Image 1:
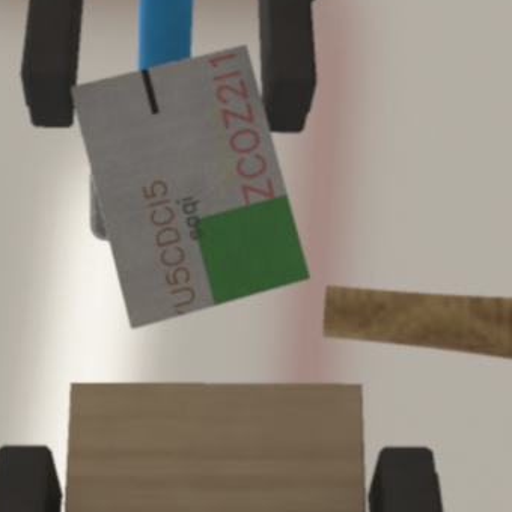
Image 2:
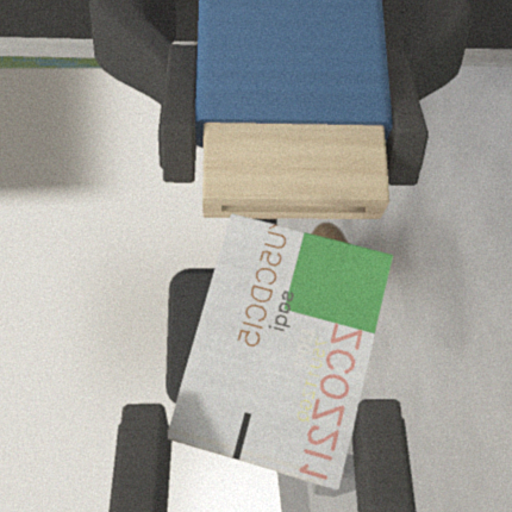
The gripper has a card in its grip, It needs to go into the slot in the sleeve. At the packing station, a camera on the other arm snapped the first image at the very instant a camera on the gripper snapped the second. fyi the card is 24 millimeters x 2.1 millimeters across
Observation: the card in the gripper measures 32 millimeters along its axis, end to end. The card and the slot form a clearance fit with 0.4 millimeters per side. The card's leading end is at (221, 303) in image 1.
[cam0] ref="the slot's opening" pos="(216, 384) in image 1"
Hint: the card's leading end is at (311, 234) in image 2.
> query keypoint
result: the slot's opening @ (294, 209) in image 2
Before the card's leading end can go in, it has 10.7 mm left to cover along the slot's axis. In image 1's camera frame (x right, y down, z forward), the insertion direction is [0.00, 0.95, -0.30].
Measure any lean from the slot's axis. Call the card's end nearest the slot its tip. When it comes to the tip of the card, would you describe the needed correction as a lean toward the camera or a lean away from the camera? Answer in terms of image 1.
Toward
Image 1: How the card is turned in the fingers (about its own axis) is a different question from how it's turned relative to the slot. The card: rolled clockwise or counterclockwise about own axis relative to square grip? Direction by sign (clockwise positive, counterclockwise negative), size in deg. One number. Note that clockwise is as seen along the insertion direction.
-5
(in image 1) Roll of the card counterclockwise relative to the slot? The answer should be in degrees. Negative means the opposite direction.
7
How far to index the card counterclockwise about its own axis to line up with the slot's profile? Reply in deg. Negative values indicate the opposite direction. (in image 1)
-7
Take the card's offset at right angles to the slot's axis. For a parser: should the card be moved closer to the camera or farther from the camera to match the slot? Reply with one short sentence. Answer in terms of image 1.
It should be moved closer to the camera.
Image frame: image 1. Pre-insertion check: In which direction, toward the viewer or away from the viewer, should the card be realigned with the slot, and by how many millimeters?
Toward the viewer, 17.9 mm
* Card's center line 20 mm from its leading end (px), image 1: (181, 153)
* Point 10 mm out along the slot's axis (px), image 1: (216, 292)
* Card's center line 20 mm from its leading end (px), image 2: (275, 373)
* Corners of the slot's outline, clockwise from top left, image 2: (221, 205), (368, 206), (365, 212), (221, 211)
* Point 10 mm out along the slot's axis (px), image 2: (296, 266)
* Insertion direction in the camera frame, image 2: [-0.02, -0.90, 0.44]
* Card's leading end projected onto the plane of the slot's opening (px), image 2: (309, 166)
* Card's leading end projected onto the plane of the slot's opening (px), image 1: (220, 389)
